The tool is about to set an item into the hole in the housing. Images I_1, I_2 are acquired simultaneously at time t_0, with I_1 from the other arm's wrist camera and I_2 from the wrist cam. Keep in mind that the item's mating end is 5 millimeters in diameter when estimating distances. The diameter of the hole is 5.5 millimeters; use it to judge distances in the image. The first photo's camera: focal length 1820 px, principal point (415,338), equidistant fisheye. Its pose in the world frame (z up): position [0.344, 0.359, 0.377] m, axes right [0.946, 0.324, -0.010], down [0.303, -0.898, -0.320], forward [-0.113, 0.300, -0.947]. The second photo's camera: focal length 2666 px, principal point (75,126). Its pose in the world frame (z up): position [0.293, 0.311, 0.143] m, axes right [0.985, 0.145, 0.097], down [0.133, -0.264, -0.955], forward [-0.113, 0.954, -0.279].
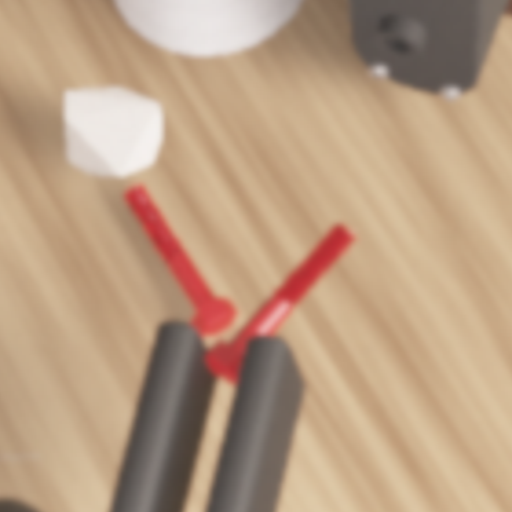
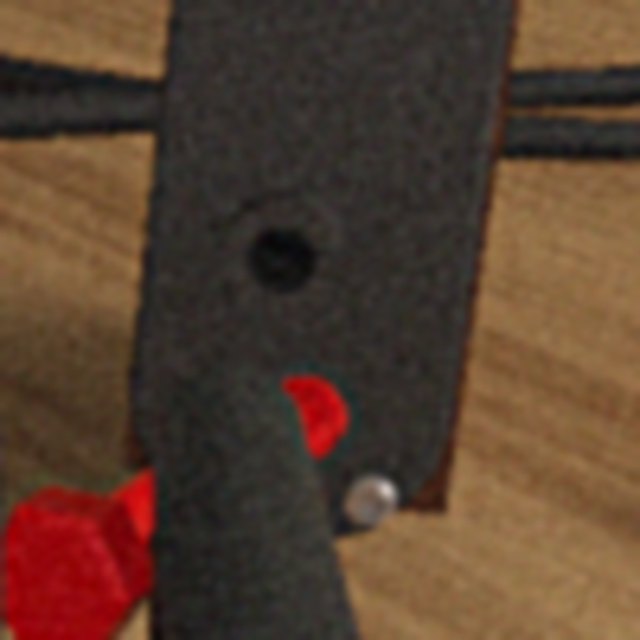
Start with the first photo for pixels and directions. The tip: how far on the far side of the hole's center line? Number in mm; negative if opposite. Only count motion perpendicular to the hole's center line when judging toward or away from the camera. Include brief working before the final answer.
The first photo: tip at (346,231), hole at (397,45)
The second photo: tip at (309,413), hole at (281,259)
Let g be the gap along the axis, d the offset away from the first photo's camera, and s the offset to the right in the first photo
s ≈ 3.5 mm
In the first photo it looks 33.6 mm out along the axis: 0.9 g + 0.44 d = 33.6
In the second photo it looks 9.0 mm out along the axis: 0.32 g + 0.94 d + 0.08 s = 9.0
Solving: g = 39.3 mm, d = -4.1 mm
=> -4.1
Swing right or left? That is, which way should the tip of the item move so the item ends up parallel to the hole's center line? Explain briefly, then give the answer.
Tip at (346,231)
30 mm back along its center line: (234,355)
If it were straight, that would be at (287,385)
The difference has a component of 60.6 px left
At about 5.83 px/mm, that's 60.6 / 5.83 = 10.4 mm
Its back end leans asin(10.4 / 30) = 20° that way, so its tip points right
=> Left
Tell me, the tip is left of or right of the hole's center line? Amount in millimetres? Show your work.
Tip at (346,231), hole at (397,45)
Gap along the axis ≈ 39.4 mm
Pushed straight in, it lands at (418,43)
Its miss has a component of 18.9 px right
Scale that way ≈ 5.41 px/mm
Offset = 18.9 / 5.41 = 3.5 mm
=> Right, 3.5 mm
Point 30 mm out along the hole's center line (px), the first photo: (342,185)
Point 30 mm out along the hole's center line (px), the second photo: (249,400)
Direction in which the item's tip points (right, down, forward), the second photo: [0.47, -0.17, 0.86]
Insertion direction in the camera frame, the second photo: [0.15, -0.26, 0.95]
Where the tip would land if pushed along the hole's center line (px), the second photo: (341,225)
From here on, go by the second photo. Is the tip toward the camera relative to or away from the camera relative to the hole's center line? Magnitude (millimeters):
Toward, 3.7 mm
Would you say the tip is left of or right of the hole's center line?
Right
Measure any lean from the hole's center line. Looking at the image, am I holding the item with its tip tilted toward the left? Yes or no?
No
